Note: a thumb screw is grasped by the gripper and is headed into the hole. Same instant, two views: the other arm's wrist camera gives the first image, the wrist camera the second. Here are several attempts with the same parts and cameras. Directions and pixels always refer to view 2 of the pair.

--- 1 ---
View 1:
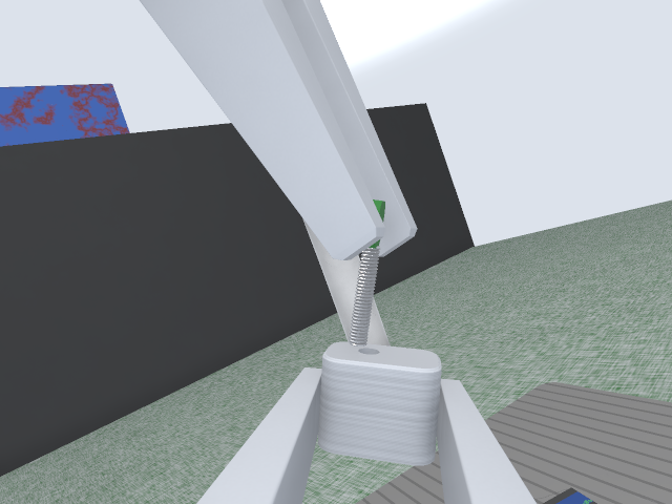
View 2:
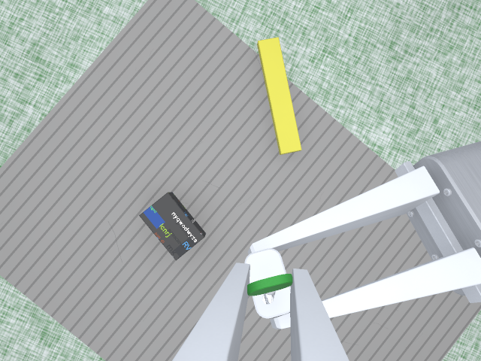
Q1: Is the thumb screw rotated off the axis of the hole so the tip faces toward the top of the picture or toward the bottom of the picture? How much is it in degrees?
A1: 5 degrees down

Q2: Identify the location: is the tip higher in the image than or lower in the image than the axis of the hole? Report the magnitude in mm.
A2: 4.1 mm lower

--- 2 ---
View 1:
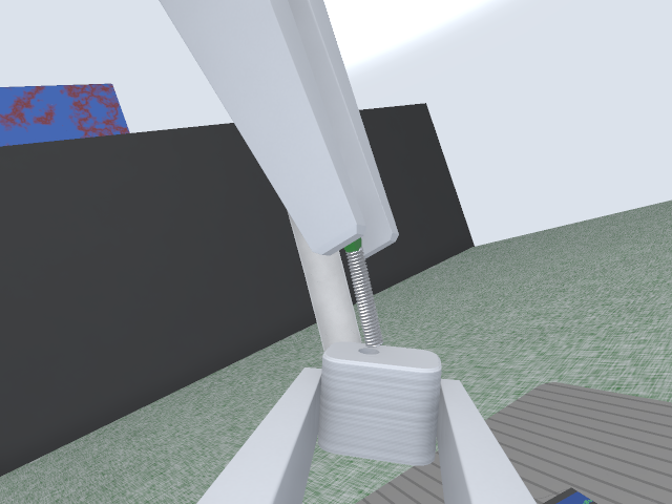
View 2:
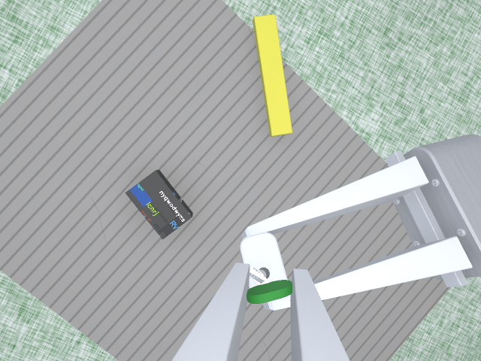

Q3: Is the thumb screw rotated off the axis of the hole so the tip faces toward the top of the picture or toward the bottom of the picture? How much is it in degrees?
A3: 14 degrees up

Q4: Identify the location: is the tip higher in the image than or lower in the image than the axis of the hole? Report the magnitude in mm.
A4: 0.0 mm

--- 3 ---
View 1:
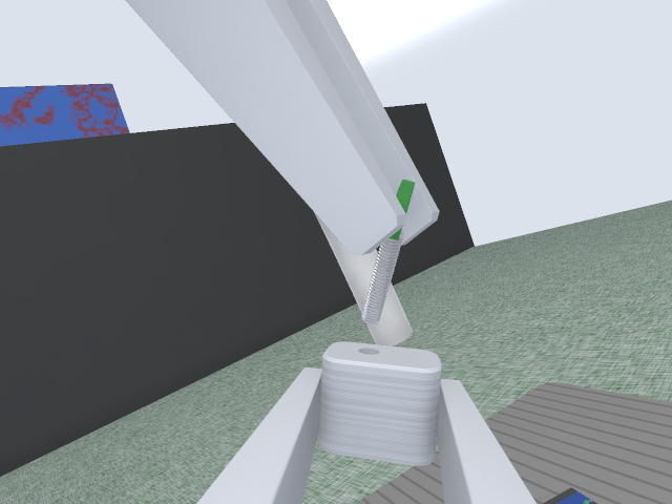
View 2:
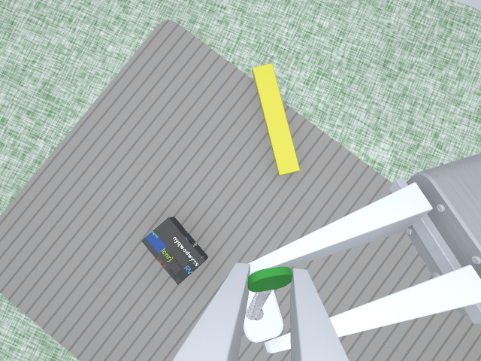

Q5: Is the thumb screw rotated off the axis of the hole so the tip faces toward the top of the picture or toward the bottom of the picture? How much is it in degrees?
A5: 17 degrees down

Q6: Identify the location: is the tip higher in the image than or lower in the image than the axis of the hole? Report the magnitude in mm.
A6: 1.0 mm lower
